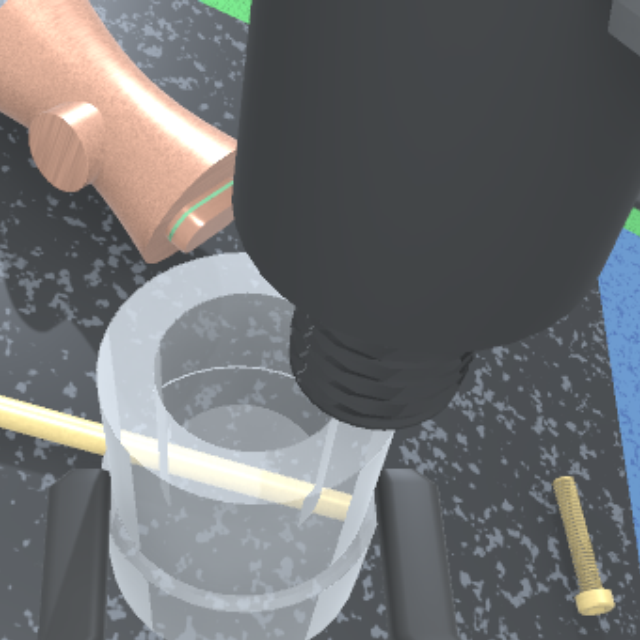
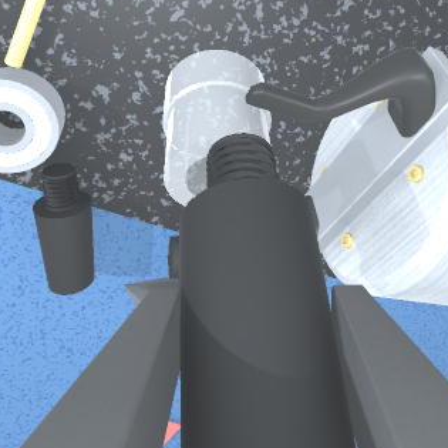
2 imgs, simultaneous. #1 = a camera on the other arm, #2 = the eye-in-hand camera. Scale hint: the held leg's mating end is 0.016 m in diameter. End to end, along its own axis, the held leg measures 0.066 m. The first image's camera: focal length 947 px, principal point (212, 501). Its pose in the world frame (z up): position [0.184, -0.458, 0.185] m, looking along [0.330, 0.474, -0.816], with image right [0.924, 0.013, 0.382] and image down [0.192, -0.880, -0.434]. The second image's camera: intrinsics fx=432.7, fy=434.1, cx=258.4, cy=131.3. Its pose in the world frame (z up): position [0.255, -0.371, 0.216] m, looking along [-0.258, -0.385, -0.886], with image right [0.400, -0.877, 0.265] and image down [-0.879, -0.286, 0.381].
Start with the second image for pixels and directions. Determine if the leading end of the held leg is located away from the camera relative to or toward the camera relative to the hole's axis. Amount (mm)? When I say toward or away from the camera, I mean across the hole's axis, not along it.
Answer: 9.6 mm toward
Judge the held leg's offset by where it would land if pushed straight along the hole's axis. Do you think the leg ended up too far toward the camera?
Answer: Yes
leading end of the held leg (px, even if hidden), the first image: (375, 360)
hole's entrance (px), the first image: (250, 368)
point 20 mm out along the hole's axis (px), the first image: (266, 202)
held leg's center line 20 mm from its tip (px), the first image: (423, 187)
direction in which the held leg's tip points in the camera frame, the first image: [-0.02, 0.47, 0.88]
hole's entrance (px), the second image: (220, 179)
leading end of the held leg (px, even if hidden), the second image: (240, 155)
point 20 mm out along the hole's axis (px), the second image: (223, 249)
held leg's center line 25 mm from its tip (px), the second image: (249, 249)
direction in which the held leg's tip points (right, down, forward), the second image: [-0.10, -0.68, 0.73]
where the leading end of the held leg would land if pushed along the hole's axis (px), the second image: (239, 150)
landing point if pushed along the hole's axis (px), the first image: (371, 371)
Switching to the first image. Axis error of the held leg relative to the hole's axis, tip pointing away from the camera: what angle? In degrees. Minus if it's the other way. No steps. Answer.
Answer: 0
